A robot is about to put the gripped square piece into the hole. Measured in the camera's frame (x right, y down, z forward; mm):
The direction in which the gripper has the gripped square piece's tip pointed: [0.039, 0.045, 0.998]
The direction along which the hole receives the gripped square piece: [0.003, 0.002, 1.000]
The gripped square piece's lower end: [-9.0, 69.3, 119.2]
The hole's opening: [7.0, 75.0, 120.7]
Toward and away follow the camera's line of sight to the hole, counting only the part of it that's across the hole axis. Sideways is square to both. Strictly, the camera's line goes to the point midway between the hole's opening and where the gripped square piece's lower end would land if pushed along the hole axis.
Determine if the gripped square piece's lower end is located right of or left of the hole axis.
Left

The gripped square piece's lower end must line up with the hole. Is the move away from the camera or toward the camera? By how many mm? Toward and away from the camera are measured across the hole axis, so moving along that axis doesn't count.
Away, 5 mm

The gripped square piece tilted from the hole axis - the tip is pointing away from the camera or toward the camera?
Away

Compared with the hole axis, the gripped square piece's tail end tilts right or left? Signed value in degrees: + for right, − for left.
-2.1
